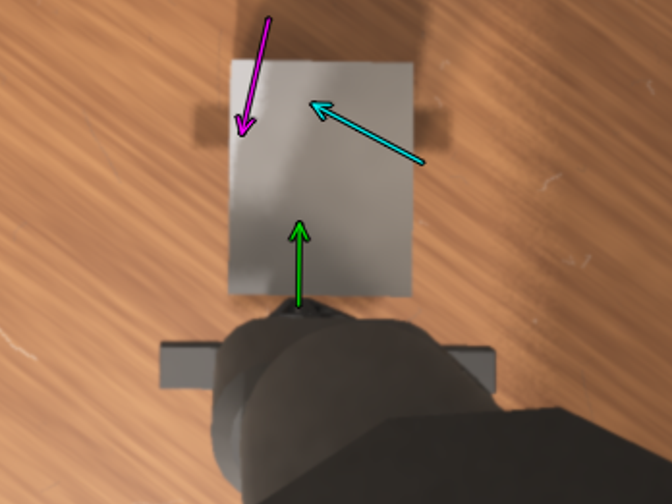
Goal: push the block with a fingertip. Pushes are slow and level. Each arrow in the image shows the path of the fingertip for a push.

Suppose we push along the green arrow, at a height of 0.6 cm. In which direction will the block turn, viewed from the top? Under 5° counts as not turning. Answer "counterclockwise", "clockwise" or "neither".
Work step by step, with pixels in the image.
The push goes from [298, 305] to [299, 223].
In the image, it goes mostly up.
The center of mass is at [308, 173]. Projected to the push's height, it's at [300, 171].
The push's line passes through the center of mass.
Pushing up, through the center of mass, slides it with almost no turn.
Answer: neither
